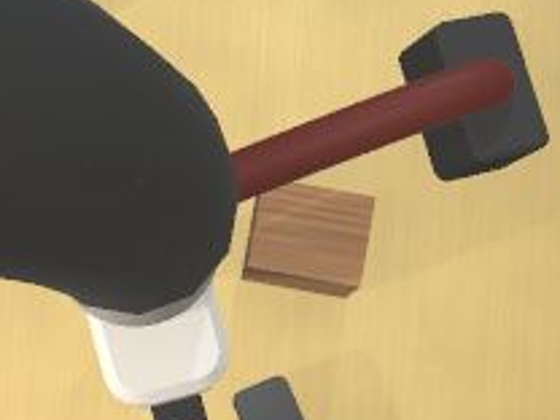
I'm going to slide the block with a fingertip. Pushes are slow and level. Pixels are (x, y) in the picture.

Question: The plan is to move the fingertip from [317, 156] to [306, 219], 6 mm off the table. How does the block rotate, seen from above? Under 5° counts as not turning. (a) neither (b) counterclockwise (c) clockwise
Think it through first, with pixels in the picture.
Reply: In the picture, it goes mostly down.
The center of mass is at [305, 239]. Projected to the push's height, it's at [301, 245].
The push's line passes through the center of mass.
Pushing down, through the center of mass, slides it with almost no turn.
Answer: a
